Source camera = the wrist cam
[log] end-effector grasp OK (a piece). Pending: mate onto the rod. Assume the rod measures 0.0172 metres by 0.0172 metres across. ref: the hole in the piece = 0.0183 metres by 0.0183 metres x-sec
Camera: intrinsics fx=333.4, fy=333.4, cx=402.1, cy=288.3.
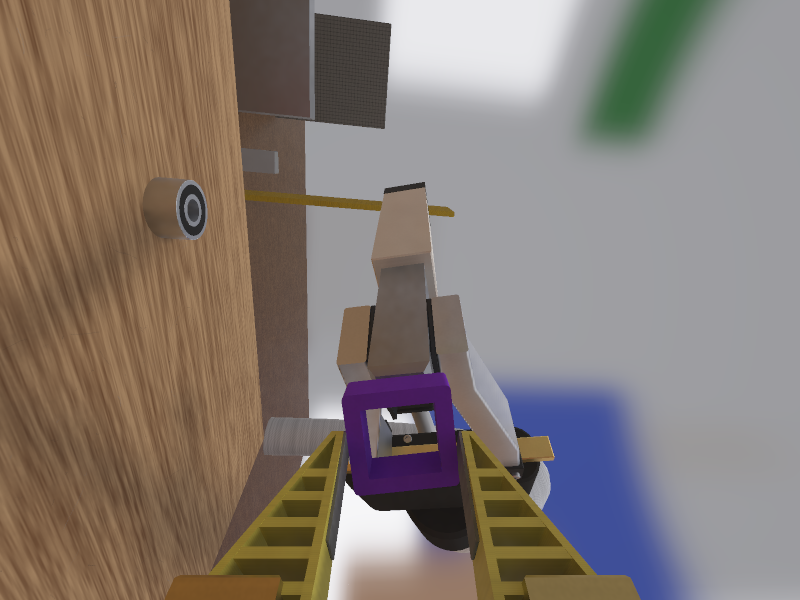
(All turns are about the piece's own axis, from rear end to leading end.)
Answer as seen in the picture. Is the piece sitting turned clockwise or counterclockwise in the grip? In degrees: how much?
Counterclockwise, 6.3°

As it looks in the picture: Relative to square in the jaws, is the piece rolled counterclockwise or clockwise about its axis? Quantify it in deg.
Counterclockwise, 6.3°
